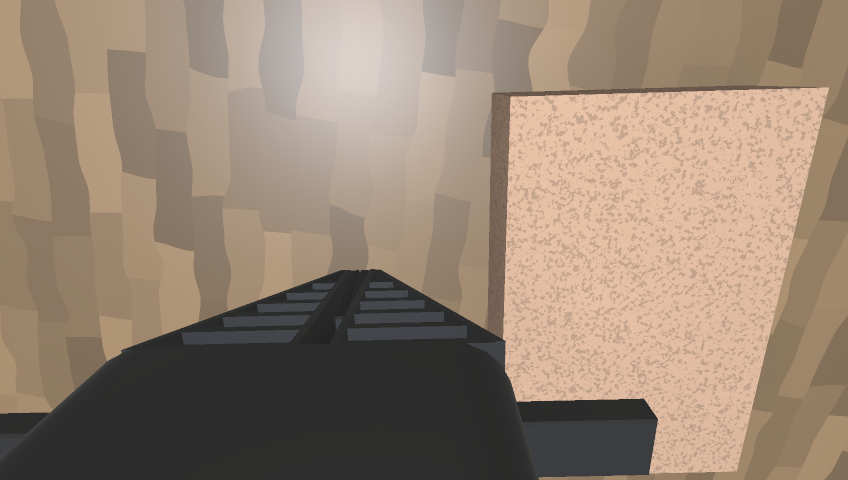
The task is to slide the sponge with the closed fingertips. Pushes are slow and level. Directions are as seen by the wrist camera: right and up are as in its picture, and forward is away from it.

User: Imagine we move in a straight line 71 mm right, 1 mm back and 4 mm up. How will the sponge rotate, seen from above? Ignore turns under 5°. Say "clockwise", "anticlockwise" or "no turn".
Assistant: no turn

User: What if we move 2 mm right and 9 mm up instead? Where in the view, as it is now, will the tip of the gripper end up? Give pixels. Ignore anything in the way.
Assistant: (368, 260)

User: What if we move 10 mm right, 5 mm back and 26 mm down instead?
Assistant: (394, 390)
